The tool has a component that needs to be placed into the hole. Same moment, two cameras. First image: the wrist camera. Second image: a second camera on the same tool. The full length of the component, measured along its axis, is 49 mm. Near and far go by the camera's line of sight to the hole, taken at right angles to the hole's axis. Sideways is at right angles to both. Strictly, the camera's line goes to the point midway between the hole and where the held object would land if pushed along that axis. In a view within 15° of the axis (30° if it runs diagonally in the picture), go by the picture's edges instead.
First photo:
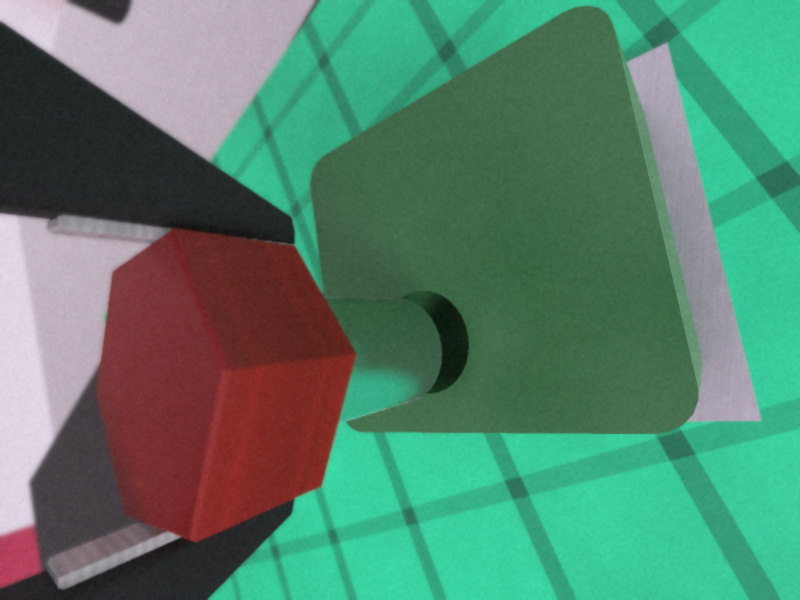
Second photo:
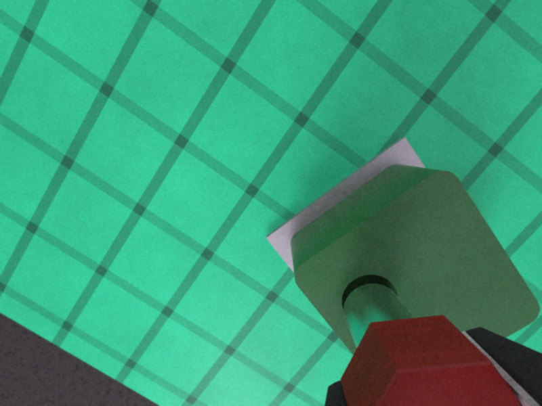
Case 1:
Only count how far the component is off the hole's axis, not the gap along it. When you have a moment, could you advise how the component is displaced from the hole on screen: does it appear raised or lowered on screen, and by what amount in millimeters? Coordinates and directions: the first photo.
Lowered, 1 mm
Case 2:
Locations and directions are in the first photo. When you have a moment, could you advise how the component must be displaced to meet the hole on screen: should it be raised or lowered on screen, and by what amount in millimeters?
Raised, 1 mm
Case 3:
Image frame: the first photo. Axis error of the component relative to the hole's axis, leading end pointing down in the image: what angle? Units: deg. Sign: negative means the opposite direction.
1
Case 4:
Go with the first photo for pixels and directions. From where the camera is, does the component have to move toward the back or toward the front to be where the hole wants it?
front
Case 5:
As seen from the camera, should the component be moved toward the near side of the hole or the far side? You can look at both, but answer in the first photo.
near
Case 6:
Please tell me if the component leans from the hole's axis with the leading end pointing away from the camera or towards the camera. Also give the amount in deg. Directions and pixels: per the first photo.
1° towards
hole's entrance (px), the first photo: (422, 341)
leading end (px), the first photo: (398, 350)
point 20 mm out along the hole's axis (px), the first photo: (363, 350)
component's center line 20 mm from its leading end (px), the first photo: (327, 359)
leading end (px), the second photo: (371, 309)
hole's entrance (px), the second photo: (369, 300)
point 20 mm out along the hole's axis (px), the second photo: (388, 331)
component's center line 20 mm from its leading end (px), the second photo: (392, 344)
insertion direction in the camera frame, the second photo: [0.03, -0.20, 0.98]
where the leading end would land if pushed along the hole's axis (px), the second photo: (365, 299)
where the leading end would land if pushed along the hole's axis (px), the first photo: (418, 347)
